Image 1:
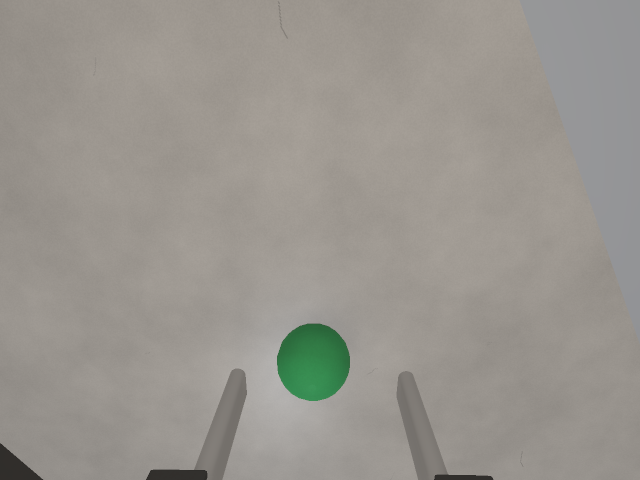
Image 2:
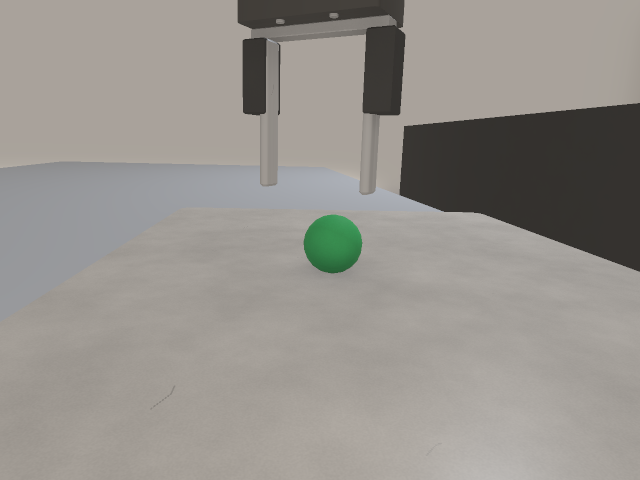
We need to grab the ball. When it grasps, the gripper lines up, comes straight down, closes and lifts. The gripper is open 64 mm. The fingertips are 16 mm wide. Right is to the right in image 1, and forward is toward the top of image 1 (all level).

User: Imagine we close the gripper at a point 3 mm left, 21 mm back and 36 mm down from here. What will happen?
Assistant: It's held firmly, and lifts cleanly.
